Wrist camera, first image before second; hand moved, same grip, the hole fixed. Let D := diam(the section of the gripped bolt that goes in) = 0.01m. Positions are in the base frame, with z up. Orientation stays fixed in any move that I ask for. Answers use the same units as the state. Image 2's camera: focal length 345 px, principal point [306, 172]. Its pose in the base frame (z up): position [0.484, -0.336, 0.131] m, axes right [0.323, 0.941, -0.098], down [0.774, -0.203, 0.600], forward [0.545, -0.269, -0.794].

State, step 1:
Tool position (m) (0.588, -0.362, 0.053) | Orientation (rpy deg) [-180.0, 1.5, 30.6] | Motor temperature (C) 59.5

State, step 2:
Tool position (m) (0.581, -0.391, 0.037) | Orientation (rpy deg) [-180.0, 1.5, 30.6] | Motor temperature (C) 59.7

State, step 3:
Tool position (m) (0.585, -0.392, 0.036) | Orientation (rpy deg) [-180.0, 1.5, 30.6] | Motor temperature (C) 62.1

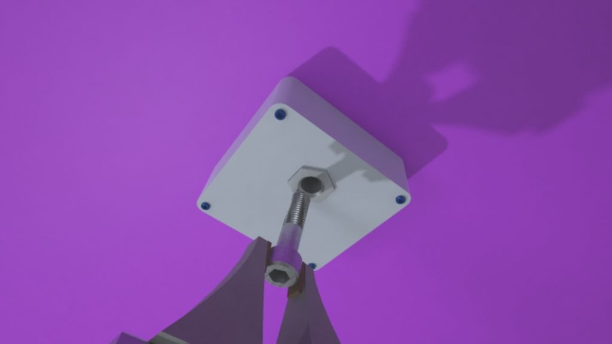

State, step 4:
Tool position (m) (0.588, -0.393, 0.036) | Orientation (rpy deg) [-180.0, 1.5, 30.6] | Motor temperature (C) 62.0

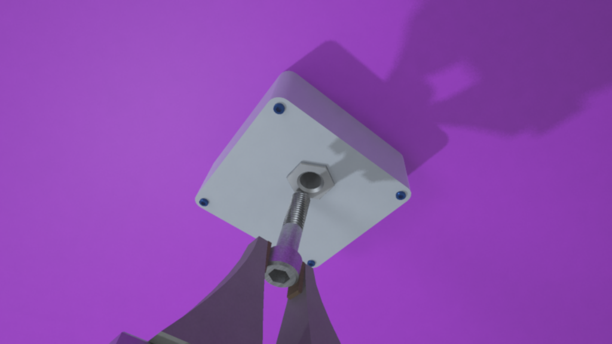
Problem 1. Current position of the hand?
(0.588, -0.393, 0.036)
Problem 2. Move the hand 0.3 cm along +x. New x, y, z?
(0.591, -0.393, 0.036)
